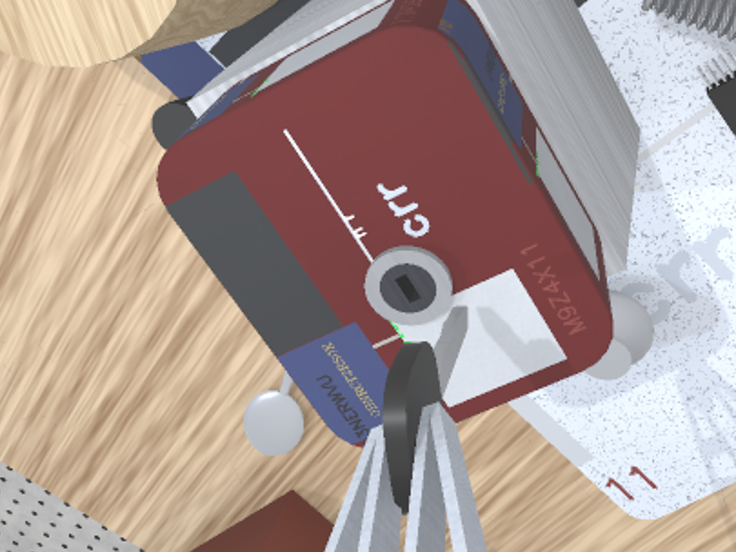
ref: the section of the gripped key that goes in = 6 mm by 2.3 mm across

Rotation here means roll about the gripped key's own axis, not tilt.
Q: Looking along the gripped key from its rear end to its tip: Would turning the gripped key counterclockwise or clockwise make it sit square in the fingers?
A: counterclockwise
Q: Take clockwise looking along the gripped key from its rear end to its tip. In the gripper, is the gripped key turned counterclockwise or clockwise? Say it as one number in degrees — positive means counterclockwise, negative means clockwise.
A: -21
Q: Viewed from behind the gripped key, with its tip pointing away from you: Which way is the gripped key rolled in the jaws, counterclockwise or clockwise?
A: clockwise
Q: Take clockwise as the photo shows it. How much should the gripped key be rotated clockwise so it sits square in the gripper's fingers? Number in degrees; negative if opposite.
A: -21
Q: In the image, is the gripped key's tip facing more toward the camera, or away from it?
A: away
